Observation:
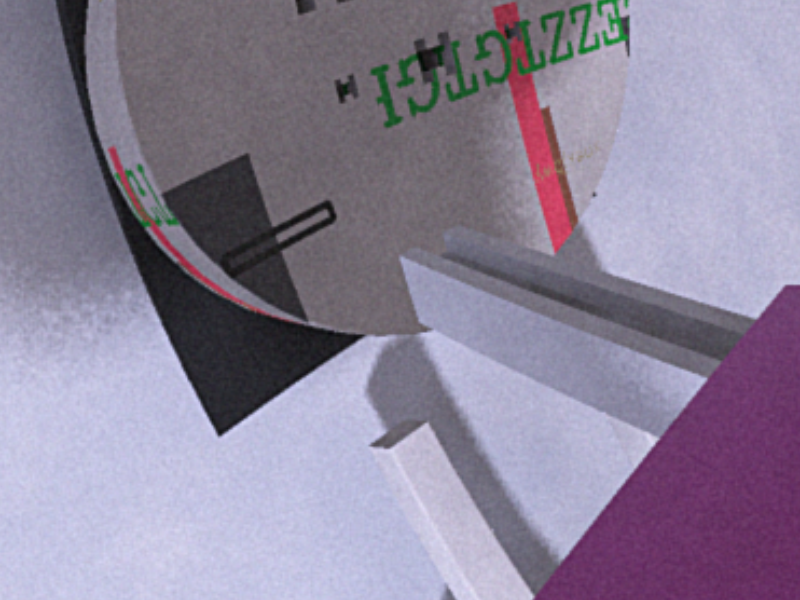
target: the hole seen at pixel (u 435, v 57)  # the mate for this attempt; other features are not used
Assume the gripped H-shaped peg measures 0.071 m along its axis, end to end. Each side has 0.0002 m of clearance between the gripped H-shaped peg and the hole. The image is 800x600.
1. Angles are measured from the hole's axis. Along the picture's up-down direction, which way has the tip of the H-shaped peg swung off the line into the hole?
Upward
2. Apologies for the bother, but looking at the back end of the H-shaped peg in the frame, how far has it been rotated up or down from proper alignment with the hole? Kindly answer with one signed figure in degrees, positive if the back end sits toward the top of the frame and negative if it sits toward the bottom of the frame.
-9°
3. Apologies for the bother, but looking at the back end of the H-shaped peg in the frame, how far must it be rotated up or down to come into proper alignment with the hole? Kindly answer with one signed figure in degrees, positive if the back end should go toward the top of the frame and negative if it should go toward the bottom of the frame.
+9°
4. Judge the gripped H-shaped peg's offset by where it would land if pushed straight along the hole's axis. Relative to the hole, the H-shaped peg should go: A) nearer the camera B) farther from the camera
B
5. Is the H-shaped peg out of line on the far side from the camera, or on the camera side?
On the camera side, 41.2 mm.
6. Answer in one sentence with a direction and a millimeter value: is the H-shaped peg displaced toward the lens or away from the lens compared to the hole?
It is displaced 41.2 mm toward the lens.
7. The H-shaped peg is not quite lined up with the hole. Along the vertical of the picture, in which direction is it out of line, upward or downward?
Downward
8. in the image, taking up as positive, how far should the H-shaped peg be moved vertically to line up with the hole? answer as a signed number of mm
+28.6 mm
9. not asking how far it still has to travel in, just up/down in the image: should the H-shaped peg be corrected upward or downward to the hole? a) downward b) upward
b
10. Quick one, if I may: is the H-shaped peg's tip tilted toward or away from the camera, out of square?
Away
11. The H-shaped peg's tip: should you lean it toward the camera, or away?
toward
